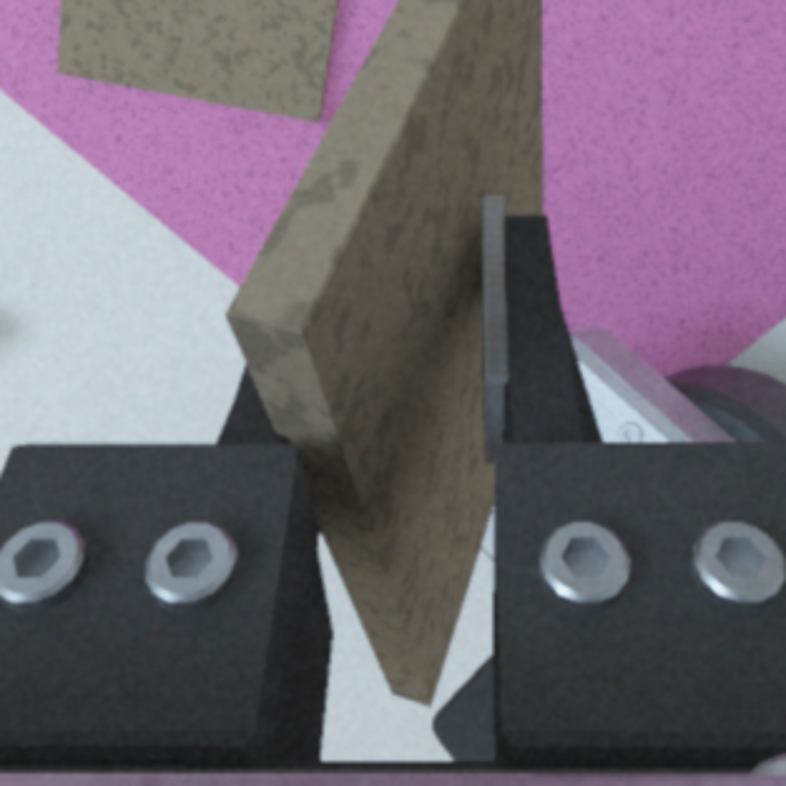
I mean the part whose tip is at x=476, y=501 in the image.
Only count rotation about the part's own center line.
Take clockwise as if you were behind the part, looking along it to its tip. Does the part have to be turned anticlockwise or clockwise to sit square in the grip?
anticlockwise
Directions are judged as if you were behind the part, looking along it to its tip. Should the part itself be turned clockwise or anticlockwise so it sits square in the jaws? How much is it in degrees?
18° anticlockwise
